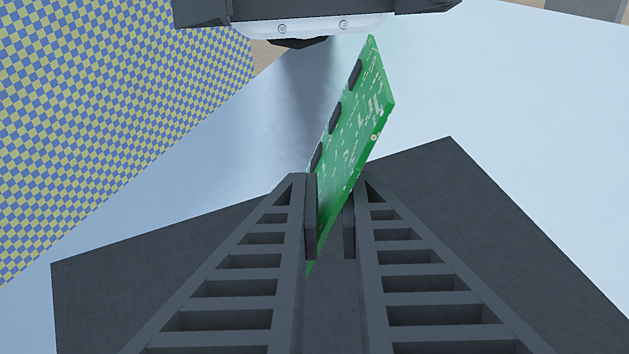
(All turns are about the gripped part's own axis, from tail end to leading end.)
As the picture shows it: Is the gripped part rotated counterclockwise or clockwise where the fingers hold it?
clockwise
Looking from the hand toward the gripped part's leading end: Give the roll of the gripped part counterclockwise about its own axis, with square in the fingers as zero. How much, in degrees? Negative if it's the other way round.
-25.7
